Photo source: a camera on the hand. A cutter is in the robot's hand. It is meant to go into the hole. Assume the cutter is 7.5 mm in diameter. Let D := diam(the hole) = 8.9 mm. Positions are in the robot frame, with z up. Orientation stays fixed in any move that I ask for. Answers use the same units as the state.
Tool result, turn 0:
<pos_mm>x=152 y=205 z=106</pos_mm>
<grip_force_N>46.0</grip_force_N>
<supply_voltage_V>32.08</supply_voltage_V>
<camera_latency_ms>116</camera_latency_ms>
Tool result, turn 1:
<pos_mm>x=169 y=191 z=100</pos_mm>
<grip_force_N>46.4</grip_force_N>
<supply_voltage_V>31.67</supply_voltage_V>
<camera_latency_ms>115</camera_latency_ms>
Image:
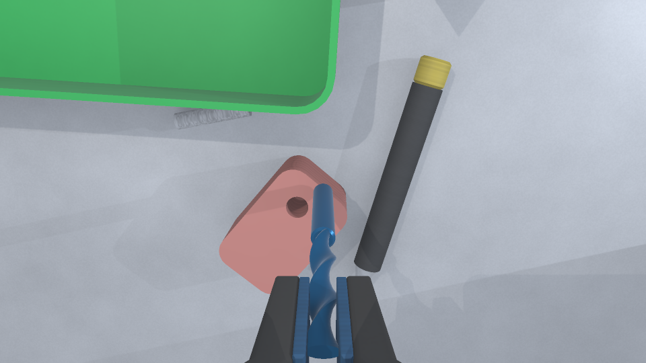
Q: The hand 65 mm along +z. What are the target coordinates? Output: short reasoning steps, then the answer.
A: Now at x=169 y=191 z=100
Move by x=0 y=0 z=65
x: 169 + 0 = 169
y: 191 + 0 = 191
z: 100 + 65 = 165
Final answer: x=169 y=191 z=165
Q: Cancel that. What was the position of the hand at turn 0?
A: x=152 y=205 z=106
